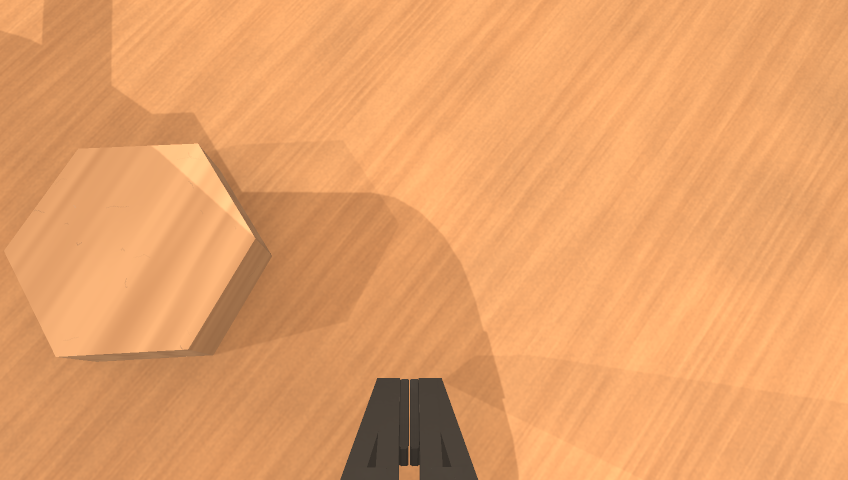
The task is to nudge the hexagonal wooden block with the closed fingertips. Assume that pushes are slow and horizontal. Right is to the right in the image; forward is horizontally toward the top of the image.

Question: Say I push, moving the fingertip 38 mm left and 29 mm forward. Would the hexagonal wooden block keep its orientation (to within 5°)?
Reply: No.

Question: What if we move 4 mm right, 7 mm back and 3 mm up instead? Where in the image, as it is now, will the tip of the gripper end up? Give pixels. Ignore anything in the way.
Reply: (431, 428)

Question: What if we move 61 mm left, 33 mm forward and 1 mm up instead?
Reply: (111, 218)
